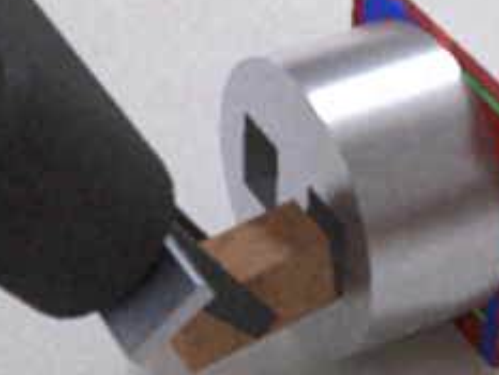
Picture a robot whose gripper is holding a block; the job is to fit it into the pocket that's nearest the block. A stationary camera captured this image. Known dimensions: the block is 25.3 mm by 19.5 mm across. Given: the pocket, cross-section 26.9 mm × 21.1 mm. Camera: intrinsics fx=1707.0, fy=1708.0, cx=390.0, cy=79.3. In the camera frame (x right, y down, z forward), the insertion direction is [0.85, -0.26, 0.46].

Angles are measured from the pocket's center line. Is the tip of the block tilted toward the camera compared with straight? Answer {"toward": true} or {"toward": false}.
{"toward": true}
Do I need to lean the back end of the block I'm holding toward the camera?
Yes.
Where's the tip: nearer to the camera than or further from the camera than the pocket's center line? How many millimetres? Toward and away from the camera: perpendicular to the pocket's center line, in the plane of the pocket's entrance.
Nearer, 0.9 mm
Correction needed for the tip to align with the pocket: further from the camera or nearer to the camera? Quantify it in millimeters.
Further, 0.9 mm
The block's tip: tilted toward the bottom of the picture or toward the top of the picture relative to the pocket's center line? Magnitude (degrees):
Up, 6.7°
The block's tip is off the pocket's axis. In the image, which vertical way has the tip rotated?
Up
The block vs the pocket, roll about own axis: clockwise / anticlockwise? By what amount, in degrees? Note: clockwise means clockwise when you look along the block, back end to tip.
Clockwise, 0.8°
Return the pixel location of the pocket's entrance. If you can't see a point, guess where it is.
[324, 243]
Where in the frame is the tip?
[315, 250]
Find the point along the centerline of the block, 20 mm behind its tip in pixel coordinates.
[250, 281]
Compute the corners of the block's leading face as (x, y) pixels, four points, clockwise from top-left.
[293, 196], [329, 238], [337, 303], [301, 260]
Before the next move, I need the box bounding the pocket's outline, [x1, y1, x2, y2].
[304, 183, 346, 302]
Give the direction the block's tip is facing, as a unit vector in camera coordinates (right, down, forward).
[0.84, -0.38, 0.37]
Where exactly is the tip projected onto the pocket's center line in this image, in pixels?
[312, 247]
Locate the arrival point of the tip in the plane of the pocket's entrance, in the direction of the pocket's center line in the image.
[327, 245]
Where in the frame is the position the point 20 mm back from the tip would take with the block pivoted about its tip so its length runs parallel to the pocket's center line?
[249, 272]
